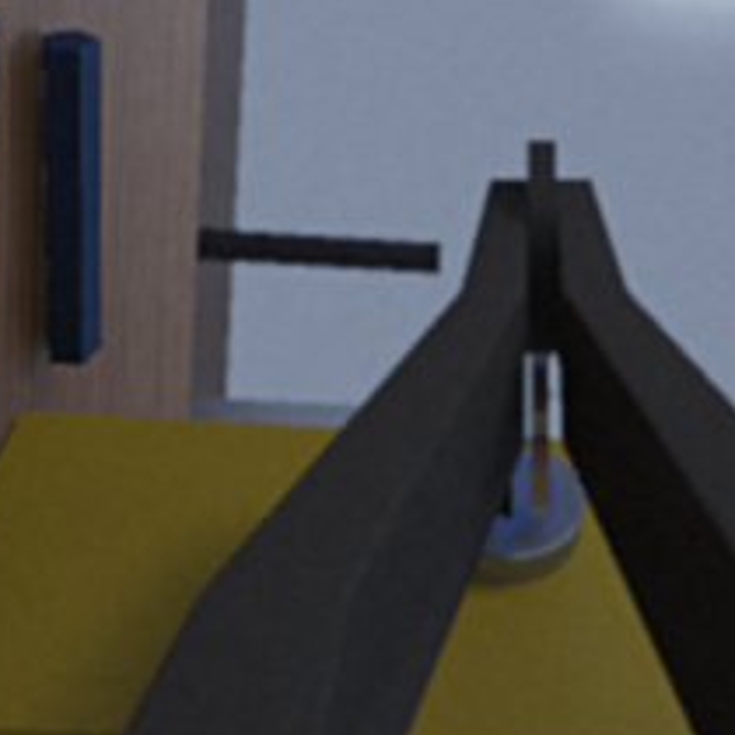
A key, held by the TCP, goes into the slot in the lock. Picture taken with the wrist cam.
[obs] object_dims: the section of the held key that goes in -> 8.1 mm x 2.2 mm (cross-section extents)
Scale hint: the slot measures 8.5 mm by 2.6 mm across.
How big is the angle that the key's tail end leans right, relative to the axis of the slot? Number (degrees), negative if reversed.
-5.6
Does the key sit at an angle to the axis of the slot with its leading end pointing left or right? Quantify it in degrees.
right, 5.6 degrees
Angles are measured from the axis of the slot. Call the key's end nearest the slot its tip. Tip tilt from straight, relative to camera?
3.1° toward the camera.
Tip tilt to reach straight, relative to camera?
3.1° away from the camera.
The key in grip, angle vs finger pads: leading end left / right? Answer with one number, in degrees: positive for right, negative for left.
-0.1
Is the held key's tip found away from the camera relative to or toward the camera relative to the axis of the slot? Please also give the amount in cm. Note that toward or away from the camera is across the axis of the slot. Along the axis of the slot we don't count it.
toward, 0.42 cm
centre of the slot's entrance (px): (501, 491)
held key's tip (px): (539, 509)
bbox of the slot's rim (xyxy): [490, 466, 513, 517]
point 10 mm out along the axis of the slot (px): (509, 424)
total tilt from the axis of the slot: 6.4 degrees
